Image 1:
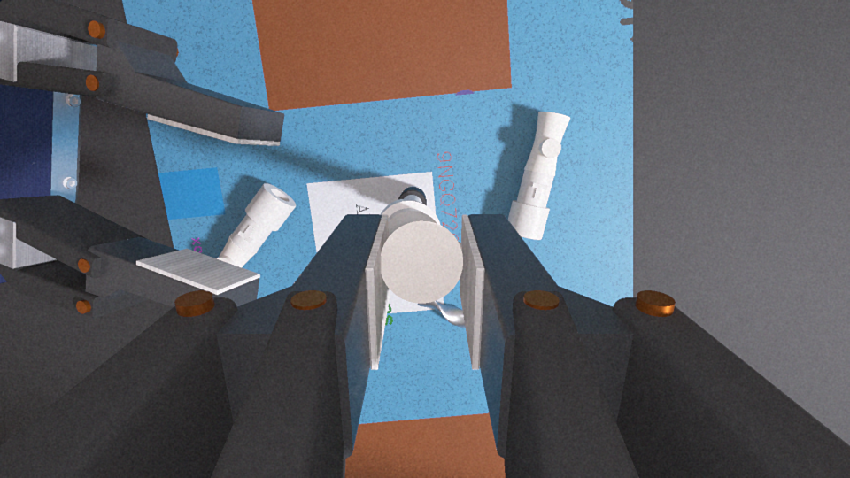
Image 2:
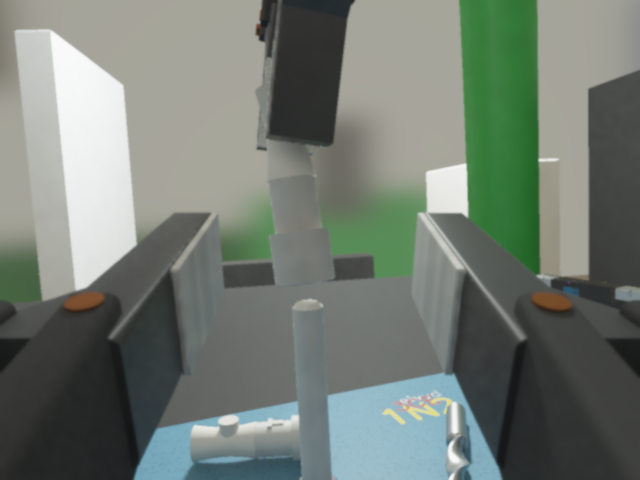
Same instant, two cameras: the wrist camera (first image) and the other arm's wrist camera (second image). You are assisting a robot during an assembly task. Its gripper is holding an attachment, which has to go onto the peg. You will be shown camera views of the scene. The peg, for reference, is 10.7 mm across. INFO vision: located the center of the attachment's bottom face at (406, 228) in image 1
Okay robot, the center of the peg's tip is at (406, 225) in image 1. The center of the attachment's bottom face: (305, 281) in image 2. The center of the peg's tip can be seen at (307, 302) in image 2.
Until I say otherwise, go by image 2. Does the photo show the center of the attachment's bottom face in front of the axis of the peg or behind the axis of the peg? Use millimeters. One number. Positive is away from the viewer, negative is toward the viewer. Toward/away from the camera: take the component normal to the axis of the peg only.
0.1
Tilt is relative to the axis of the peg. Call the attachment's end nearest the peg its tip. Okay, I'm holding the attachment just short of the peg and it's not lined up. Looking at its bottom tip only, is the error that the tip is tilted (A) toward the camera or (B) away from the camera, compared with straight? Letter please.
A
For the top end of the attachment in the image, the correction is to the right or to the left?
right
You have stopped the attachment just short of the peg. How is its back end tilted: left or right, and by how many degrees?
Left, 5°
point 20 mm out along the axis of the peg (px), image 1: (404, 235)
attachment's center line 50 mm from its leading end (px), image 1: (416, 249)
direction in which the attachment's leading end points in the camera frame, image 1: [-0.09, -0.13, 0.99]
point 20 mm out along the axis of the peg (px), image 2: (304, 244)
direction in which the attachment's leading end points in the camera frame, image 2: [0.13, 0.99, 0.01]
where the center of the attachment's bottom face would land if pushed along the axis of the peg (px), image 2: (306, 302)
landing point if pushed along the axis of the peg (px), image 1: (407, 224)
